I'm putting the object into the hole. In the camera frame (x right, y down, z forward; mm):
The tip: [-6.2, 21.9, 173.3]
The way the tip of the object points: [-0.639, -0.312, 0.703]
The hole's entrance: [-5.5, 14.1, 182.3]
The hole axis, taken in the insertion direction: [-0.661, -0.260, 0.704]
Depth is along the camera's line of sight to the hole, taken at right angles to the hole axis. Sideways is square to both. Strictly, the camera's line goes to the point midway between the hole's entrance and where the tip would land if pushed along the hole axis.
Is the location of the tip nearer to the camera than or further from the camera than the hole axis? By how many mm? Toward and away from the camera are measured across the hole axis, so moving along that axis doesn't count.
nearer, 3.6 mm
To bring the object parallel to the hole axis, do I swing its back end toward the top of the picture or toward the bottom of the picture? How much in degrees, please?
up, 3.2°
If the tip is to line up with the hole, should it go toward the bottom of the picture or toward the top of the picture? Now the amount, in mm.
up, 8.1 mm
